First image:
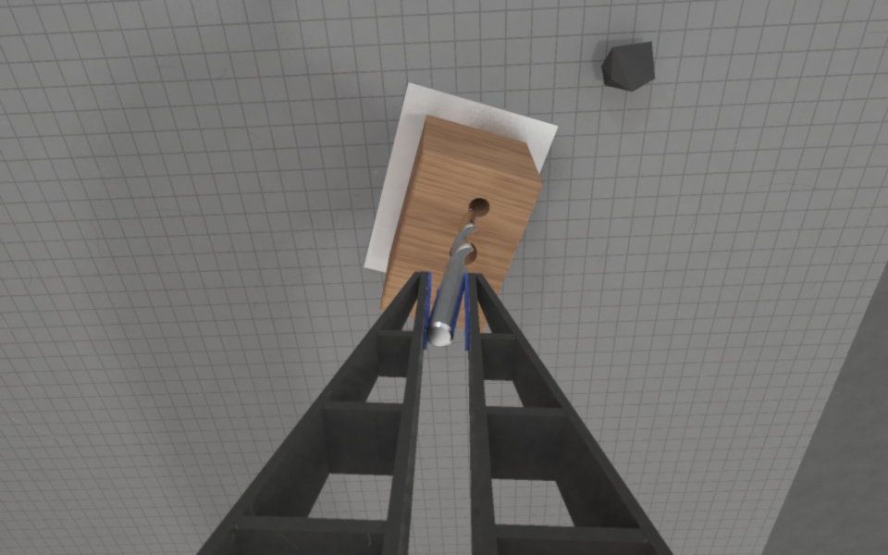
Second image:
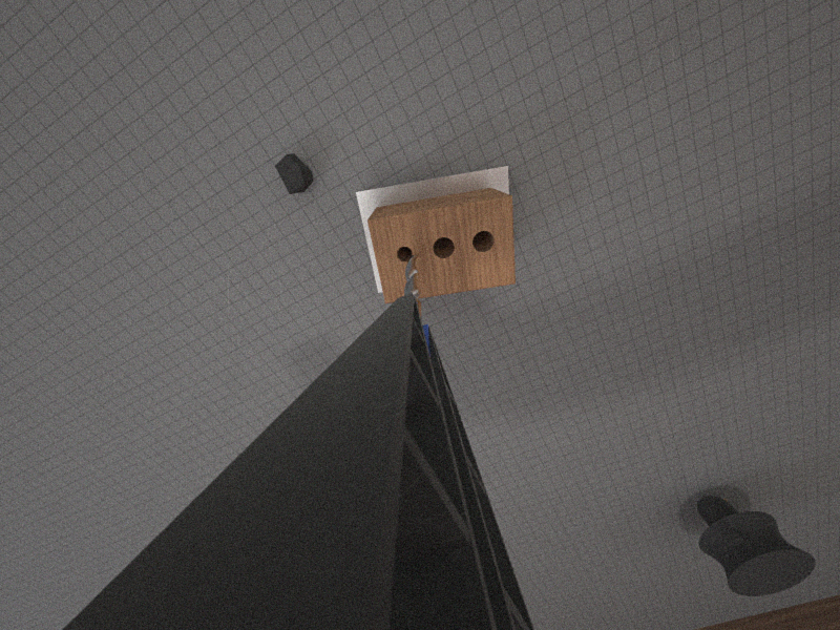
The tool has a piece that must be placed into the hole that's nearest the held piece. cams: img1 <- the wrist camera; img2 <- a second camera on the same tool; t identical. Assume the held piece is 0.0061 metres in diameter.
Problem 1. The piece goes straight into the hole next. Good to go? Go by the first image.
Not yet. Tilt the piece's back end 7° right and 5° to the far side, pivoting on its leading end. Shift the piece 2.9 mm right and 2.3 mm to the near side. Then guide it straight in.
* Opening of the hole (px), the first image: (479, 208)
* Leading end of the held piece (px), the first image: (470, 218)
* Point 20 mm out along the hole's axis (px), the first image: (482, 237)
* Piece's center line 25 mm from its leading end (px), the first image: (461, 251)
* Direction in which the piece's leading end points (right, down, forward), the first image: [0.14, -0.45, 0.88]
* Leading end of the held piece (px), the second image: (412, 258)
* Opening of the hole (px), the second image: (404, 254)
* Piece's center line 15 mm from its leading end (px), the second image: (412, 274)
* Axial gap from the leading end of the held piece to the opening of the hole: 1.9 mm
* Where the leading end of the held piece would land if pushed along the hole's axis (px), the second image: (412, 257)
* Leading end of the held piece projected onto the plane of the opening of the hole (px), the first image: (470, 215)
